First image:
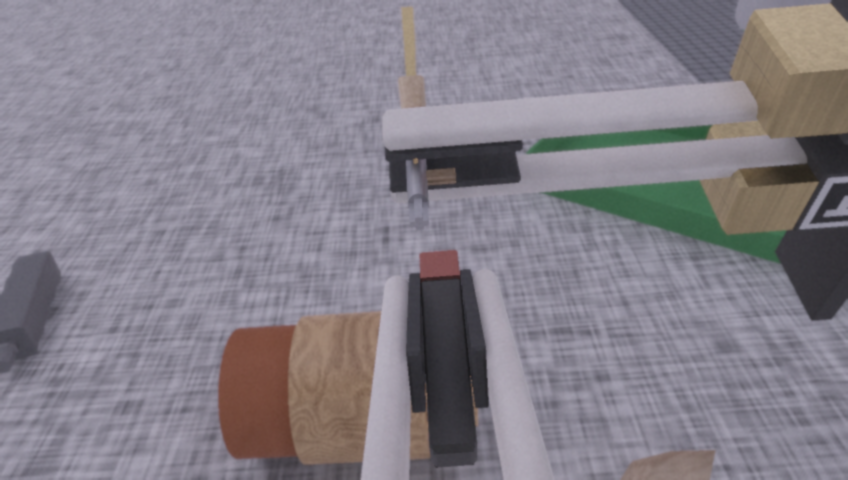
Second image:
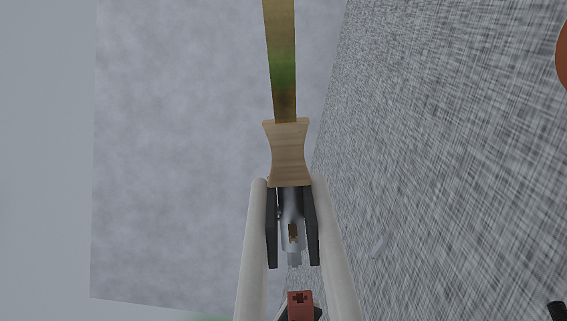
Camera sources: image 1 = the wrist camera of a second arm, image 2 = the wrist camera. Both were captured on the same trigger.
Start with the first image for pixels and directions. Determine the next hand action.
Shift the held part 3.1 mm right and 0.7 mm farther from the camera. Then push it straight in.
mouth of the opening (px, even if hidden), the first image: [439, 261]
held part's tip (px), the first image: [419, 223]
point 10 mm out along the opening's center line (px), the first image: [435, 219]
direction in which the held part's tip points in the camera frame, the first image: [0.04, 0.76, -0.65]
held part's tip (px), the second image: [294, 263]
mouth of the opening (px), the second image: [299, 298]
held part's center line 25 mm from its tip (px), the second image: [289, 175]
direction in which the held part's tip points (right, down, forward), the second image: [0.06, 0.93, 0.36]
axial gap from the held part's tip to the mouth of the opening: 8.5 mm
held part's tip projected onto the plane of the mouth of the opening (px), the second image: [296, 290]
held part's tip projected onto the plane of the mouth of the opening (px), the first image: [421, 260]
